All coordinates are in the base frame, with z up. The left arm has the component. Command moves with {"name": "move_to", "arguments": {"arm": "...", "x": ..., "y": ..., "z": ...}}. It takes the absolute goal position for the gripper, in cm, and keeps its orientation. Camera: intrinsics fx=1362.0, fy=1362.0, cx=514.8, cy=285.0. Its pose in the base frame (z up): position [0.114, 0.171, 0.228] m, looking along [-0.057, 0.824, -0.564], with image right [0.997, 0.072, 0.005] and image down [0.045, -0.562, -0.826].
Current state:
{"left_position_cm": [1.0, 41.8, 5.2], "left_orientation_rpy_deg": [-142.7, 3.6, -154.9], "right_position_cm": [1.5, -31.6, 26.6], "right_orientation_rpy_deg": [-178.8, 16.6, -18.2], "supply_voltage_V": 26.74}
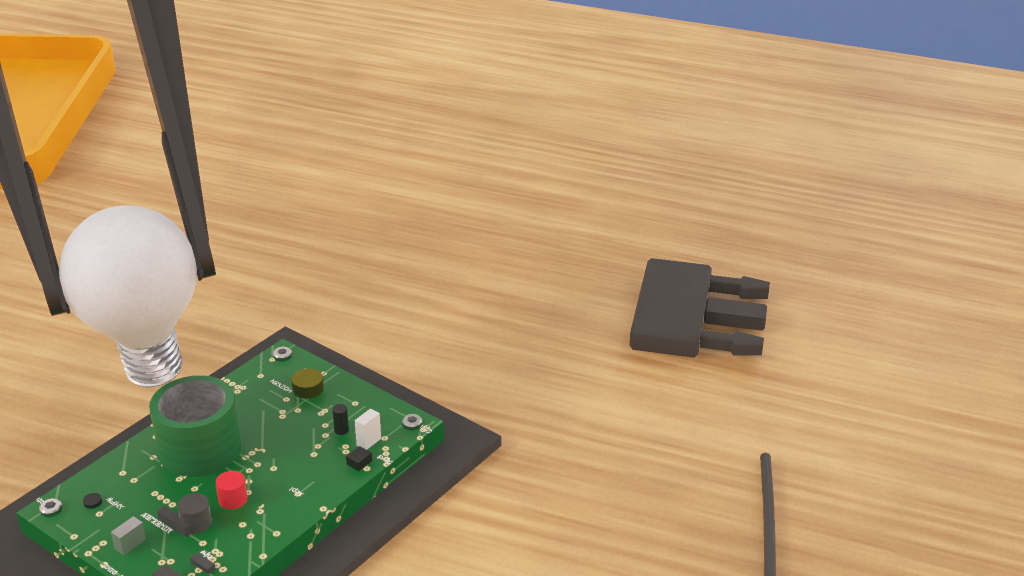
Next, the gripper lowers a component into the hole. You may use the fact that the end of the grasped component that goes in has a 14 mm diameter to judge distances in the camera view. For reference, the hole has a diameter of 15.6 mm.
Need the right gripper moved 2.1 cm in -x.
{"name": "move_to", "arguments": {"arm": "right", "x": -0.6, "y": -31.6, "z": 26.6}}

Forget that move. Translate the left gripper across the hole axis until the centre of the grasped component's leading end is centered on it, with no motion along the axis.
{"name": "move_to", "arguments": {"arm": "left", "x": 2.2, "y": 40.8, "z": 5.2}}
